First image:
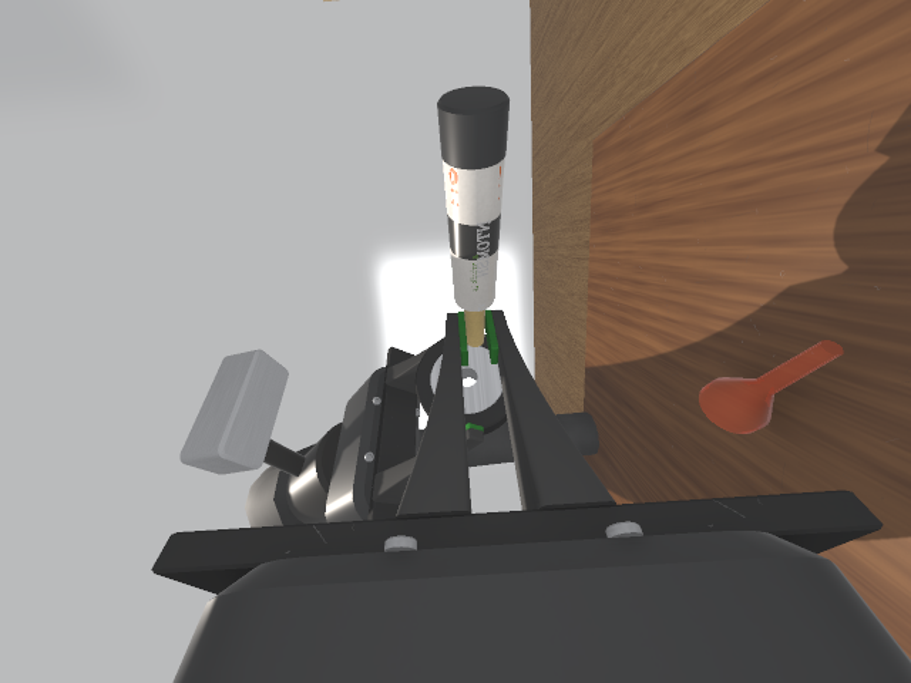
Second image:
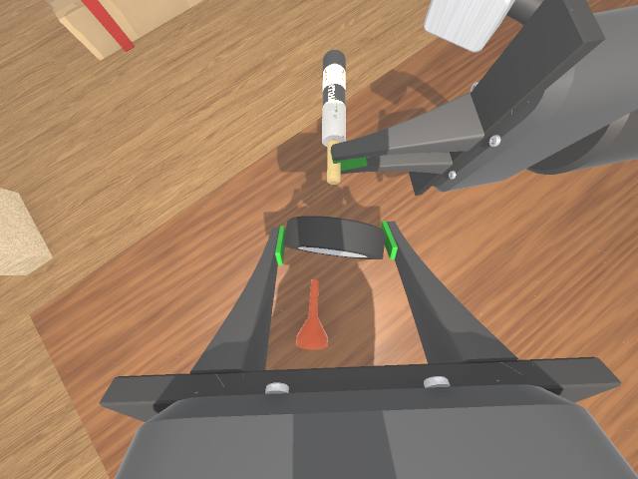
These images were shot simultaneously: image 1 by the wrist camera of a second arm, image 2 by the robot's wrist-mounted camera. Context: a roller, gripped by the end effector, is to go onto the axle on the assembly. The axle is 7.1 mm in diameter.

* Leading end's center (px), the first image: (467, 376)
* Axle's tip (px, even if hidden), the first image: (474, 341)
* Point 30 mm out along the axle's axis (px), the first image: (475, 379)
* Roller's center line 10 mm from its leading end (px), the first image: (468, 384)
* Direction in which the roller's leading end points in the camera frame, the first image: [-0.09, -0.48, -0.87]
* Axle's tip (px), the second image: (333, 183)
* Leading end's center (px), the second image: (335, 228)
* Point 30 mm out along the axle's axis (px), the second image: (333, 238)
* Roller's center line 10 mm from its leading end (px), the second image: (332, 248)
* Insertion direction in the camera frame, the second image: [0.01, -0.99, 0.17]
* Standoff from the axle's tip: 25.7 mm
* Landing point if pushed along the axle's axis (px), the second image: (335, 180)
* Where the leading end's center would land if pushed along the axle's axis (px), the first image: (465, 343)
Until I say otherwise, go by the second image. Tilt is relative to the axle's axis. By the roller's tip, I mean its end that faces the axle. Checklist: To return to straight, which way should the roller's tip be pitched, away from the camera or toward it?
The tip should be pitched 2° away from the camera.
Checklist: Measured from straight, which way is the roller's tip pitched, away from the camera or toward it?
The tip is pitched 2° toward the camera.
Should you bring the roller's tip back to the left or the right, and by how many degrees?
The left, 7°
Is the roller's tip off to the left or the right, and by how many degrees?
The right, 7°
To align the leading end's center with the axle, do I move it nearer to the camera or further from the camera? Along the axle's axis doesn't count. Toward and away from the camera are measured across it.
Further
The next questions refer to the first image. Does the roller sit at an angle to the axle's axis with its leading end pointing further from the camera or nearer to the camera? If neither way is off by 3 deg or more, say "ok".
Nearer
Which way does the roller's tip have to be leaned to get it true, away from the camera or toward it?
Away
